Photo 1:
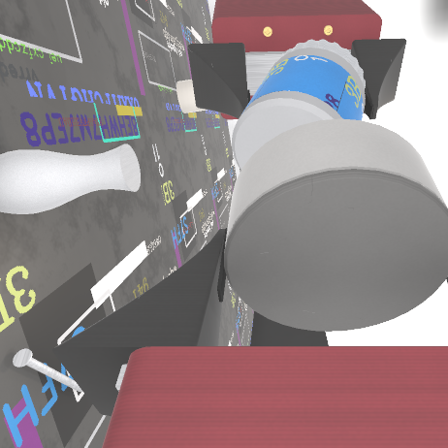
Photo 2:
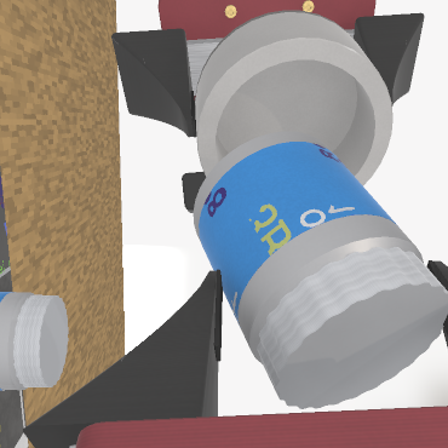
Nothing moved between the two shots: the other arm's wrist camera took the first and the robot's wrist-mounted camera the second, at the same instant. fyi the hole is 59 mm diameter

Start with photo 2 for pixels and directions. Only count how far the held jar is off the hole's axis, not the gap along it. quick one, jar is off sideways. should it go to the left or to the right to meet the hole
to the right

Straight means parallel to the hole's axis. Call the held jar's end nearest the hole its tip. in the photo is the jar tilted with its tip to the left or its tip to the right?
left

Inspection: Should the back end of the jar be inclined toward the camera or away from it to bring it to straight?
The back end should be inclined 8° toward the camera.

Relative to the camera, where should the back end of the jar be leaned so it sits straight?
Toward the camera
